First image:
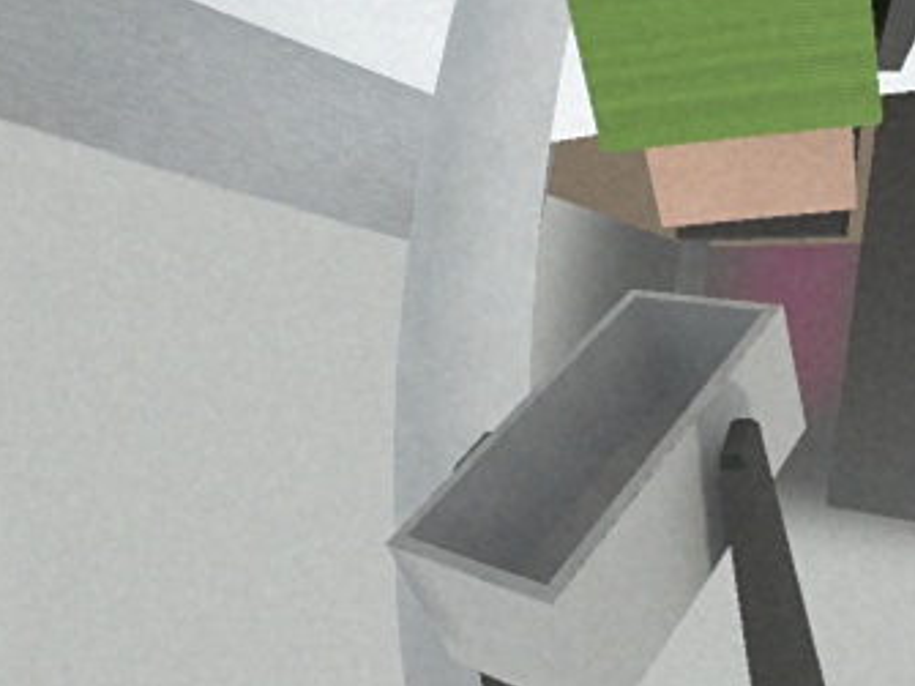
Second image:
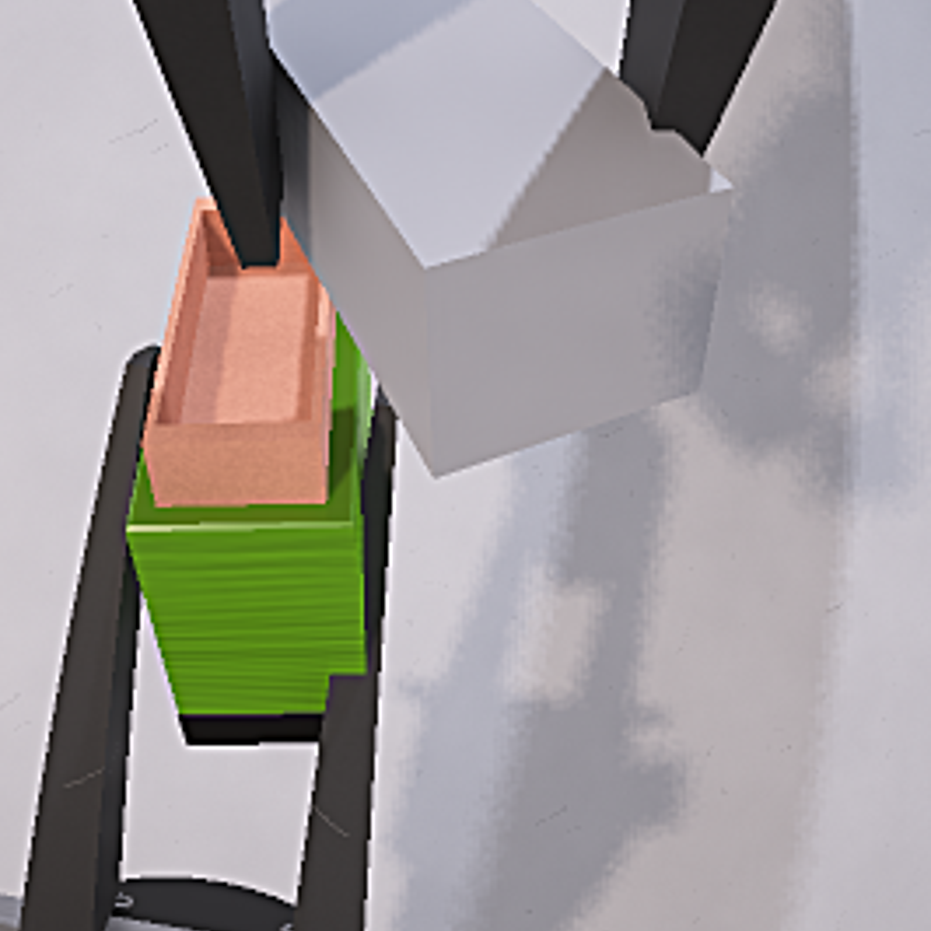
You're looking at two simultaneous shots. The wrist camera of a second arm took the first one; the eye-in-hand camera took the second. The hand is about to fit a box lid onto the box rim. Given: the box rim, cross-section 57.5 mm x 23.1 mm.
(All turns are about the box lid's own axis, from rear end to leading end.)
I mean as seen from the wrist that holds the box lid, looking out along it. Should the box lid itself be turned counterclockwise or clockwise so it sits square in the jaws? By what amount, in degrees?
Clockwise, 22 degrees
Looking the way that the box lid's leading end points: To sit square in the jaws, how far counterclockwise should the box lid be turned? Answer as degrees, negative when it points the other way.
-22
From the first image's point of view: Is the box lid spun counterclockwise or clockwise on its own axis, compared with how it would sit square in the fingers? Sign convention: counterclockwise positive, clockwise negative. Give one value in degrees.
-22
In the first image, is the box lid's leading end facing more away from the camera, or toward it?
Toward
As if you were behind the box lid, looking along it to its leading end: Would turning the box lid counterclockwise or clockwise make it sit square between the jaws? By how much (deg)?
Clockwise, 22 degrees
